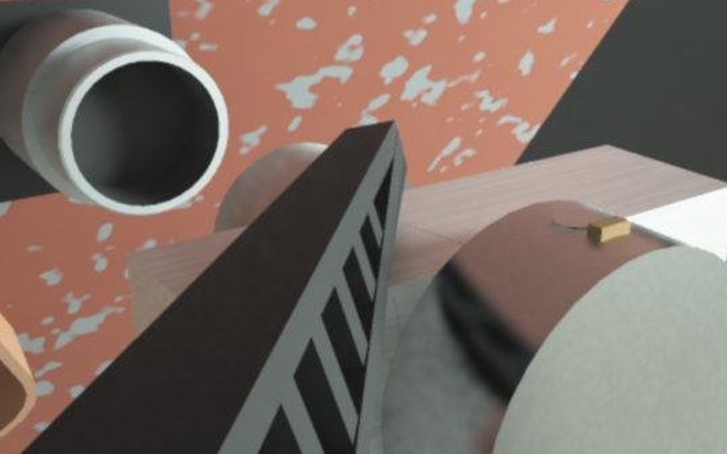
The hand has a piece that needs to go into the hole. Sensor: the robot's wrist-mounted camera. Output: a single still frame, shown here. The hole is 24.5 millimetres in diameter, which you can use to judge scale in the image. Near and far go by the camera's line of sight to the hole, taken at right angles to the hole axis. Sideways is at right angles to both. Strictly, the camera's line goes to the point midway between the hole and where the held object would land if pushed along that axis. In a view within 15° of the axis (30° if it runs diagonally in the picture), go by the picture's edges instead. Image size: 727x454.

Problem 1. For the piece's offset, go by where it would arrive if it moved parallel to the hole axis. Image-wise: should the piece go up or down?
Up
